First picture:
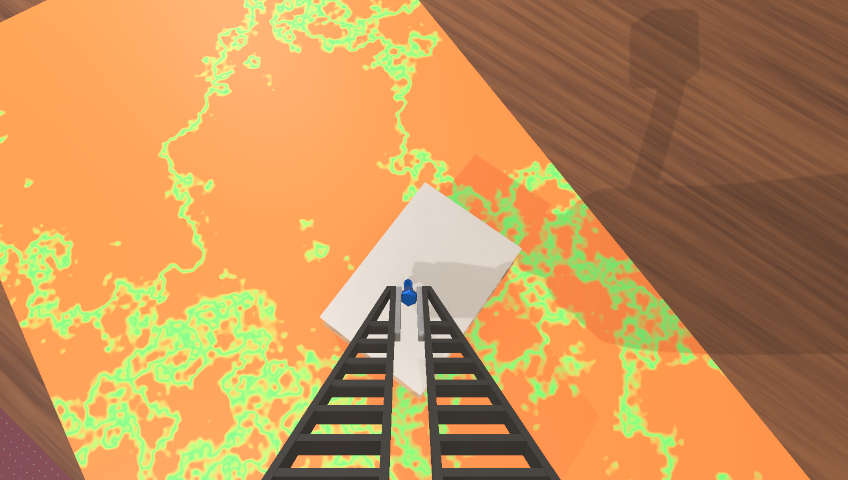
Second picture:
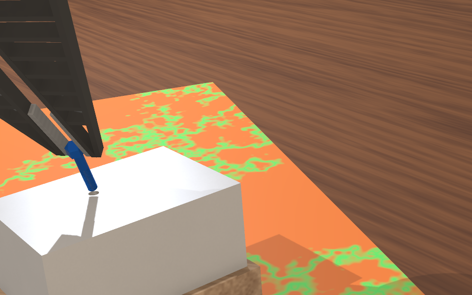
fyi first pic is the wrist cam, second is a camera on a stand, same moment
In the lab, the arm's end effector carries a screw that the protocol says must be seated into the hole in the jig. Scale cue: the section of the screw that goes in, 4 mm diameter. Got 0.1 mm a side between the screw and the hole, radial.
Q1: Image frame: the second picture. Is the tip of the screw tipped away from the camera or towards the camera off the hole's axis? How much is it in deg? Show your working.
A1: If it were straight, the screw would be seen about 67° from end-on
It's seen about 46° from end-on
Its rear end leans 67 - 46 = 21° towards the camera, so its tip points away from the camera
Answer: 21° away
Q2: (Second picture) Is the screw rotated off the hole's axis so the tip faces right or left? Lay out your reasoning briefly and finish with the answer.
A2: Tip at [92, 187]
20 mm back along its center line: [76, 152]
If it were straight, that would be at [85, 140]
The difference has a component of 10.5 px left
At about 2.69 px/mm, that's 10.5 / 2.69 = 3.9 mm
Its rear end leans asin(3.9 / 20) = 11° that way, so its tip points right
Answer: Right
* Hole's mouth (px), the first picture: [408, 283]
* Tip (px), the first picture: [408, 283]
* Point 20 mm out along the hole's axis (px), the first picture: [408, 276]
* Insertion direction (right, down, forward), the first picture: [0.00, 0.26, 0.96]
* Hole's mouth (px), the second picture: [93, 193]
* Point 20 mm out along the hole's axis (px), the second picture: [86, 145]
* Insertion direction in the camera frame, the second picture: [0.08, 0.93, 0.36]
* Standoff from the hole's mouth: 2.3 mm
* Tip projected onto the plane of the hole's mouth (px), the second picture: [93, 193]
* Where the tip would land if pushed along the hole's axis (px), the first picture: [408, 283]
